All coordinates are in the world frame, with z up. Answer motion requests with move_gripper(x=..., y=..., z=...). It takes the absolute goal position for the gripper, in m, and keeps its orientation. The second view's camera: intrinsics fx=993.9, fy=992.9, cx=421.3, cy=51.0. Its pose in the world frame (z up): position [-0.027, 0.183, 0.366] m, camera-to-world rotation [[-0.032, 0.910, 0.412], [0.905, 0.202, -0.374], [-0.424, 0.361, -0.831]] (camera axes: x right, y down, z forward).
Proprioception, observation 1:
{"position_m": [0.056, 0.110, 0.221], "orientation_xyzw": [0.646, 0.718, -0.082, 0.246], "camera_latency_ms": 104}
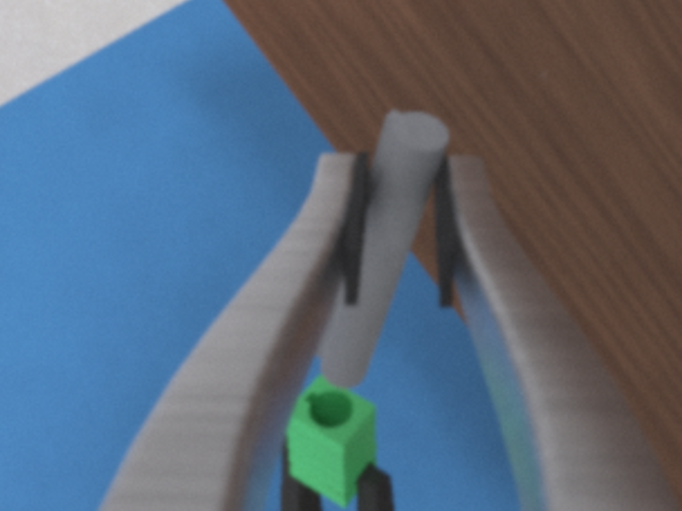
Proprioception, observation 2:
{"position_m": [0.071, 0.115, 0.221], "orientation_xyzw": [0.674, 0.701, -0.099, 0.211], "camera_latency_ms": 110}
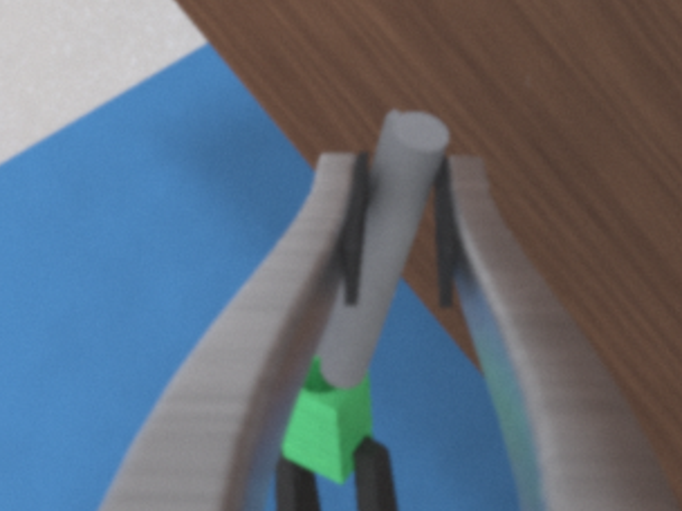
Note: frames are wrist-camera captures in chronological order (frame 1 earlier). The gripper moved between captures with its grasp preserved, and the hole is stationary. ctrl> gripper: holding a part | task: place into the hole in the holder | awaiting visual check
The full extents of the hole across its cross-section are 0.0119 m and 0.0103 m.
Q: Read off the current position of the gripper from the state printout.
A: [0.071, 0.115, 0.221]
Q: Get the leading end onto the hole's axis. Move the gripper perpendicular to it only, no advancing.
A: move_gripper(x=0.071, y=0.109, z=0.220)
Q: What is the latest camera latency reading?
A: 110 ms
